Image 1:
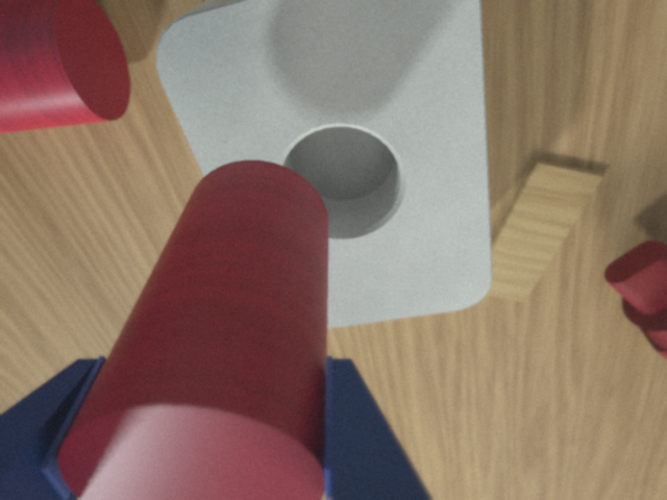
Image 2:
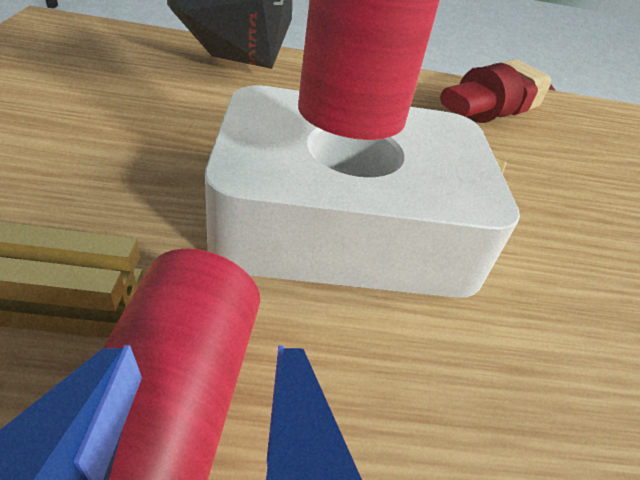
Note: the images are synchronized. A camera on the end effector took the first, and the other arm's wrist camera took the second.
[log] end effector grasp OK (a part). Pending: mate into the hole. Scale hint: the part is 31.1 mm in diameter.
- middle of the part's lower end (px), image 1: [258, 224]
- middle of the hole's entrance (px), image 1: [340, 186]
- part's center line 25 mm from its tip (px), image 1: [240, 301]
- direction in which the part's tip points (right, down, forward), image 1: [0.00, -0.59, 0.81]
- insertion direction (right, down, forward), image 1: [0.04, -0.60, 0.80]
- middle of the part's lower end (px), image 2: [352, 112]
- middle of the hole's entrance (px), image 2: [356, 148]
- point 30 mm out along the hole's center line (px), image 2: [375, 62]
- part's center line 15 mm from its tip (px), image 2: [362, 59]
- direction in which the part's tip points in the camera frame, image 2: [-0.14, 0.75, 0.64]
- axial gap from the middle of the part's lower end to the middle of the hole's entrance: 2.1 cm
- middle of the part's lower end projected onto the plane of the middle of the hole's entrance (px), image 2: [339, 173]
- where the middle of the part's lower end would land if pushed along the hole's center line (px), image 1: [272, 178]

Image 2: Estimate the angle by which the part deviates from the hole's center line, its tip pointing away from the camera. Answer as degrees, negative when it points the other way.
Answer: -2

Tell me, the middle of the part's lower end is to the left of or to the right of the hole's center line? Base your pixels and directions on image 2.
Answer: left

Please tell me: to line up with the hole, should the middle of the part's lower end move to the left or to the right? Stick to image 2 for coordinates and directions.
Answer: right

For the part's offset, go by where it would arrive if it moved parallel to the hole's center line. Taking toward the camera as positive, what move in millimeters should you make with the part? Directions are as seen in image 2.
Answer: -17 mm

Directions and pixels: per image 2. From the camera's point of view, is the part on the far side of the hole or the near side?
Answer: The near side
